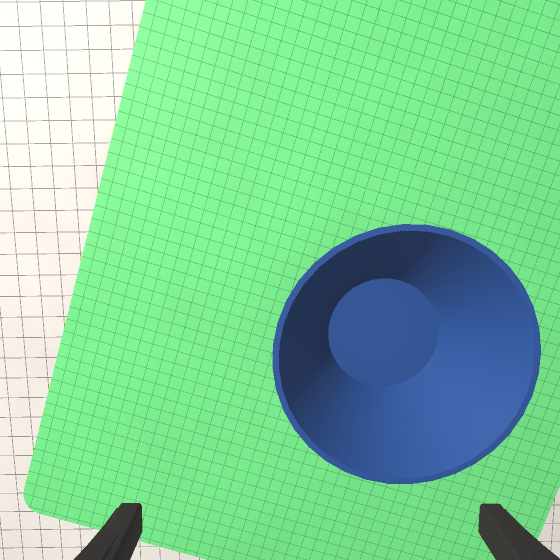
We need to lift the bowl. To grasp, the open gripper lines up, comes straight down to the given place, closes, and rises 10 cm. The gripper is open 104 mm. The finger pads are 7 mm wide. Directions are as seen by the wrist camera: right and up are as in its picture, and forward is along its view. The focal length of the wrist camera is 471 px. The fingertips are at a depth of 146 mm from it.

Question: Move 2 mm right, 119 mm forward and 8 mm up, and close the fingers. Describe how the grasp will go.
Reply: It swings in the fingers, since they grip too far from its center of mass.
